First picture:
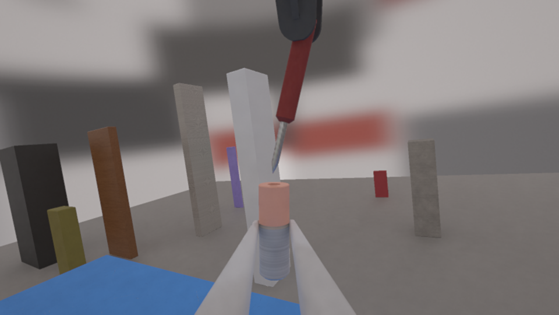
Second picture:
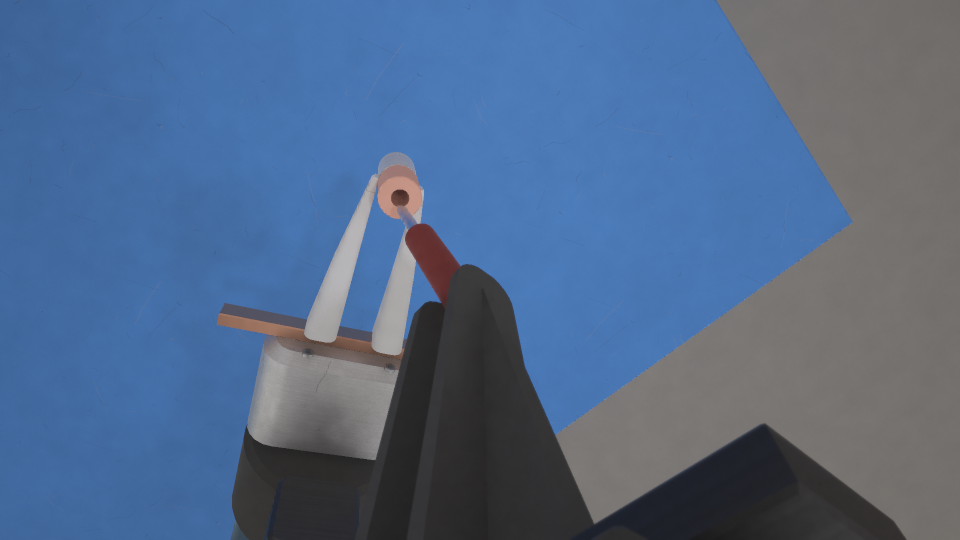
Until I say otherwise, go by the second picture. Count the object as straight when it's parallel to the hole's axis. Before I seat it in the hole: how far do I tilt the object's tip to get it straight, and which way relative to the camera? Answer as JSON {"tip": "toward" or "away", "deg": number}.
{"tip": "away", "deg": 6}
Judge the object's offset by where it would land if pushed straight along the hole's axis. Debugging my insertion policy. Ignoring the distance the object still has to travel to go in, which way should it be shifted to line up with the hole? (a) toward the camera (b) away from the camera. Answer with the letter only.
a
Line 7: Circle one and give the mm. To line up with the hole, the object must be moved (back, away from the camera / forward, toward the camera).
Forward, toward the camera, 0.7 mm
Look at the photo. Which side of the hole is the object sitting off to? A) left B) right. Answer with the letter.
A
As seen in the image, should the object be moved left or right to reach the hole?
Right
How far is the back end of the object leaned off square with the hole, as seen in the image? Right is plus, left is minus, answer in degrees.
11°
